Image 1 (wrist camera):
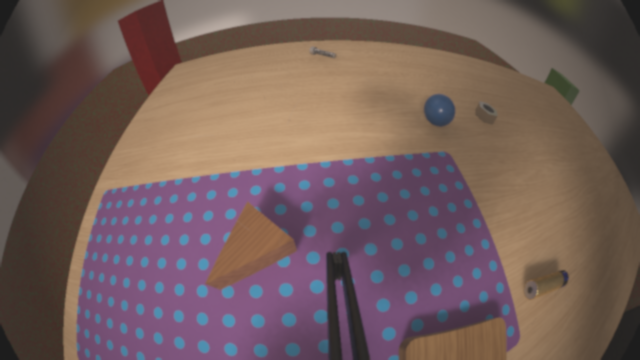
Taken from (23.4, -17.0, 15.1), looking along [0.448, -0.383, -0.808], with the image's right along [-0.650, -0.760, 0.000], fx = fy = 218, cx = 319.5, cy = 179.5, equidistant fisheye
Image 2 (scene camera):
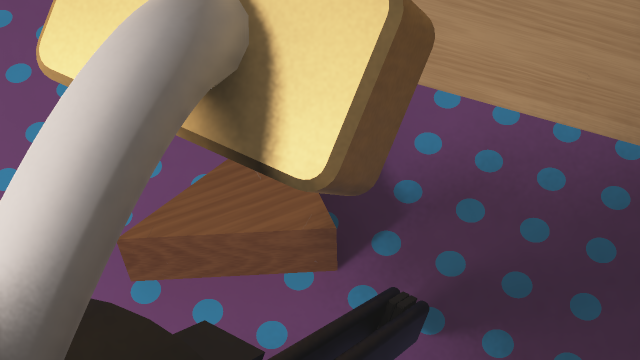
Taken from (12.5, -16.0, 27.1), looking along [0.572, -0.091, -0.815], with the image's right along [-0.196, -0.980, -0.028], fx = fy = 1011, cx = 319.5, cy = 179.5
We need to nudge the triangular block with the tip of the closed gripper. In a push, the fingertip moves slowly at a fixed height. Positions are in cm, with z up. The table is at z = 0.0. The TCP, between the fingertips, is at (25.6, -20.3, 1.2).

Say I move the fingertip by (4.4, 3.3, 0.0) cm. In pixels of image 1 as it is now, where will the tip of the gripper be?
(257, 241)

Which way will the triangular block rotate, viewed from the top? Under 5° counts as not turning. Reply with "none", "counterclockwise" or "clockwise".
counterclockwise
